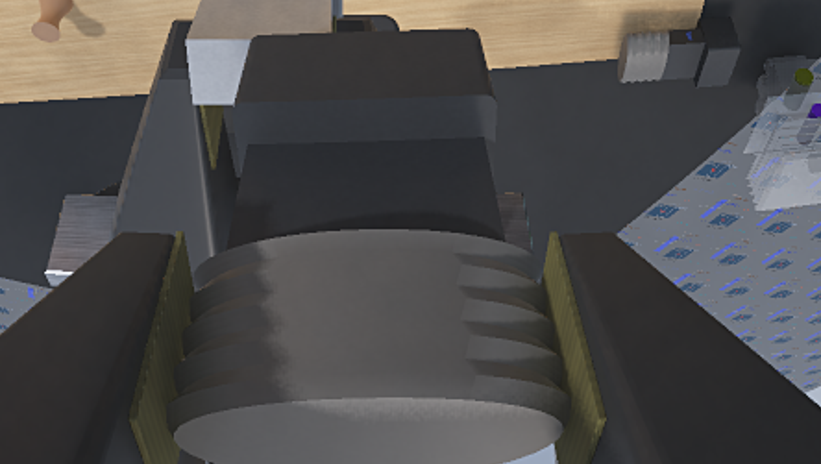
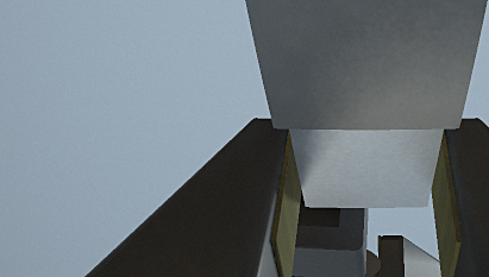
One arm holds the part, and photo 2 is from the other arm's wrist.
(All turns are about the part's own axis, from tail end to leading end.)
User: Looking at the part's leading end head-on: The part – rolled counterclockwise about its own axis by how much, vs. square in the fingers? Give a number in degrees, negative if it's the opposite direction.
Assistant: -2
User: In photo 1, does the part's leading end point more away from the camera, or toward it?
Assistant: Away
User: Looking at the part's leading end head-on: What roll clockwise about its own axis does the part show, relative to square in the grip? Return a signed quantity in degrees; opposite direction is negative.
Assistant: 2
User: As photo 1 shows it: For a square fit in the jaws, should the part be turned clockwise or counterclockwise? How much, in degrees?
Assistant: Clockwise, 2°
